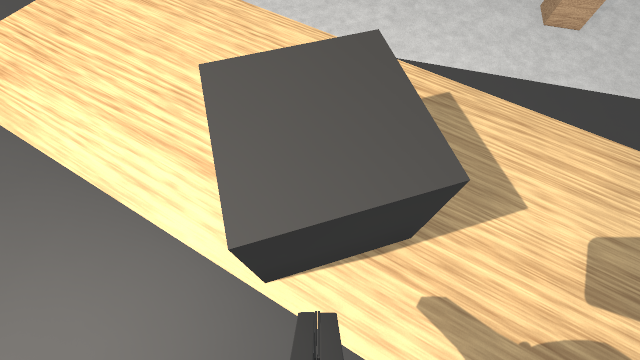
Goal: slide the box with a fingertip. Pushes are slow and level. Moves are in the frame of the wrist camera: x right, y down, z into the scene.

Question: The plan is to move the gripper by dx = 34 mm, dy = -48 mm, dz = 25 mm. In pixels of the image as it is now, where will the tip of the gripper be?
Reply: (393, 185)

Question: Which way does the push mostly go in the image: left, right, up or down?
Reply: up

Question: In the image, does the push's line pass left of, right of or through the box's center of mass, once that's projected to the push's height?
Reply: Right of it

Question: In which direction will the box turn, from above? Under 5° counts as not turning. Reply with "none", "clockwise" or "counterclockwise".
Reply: counterclockwise
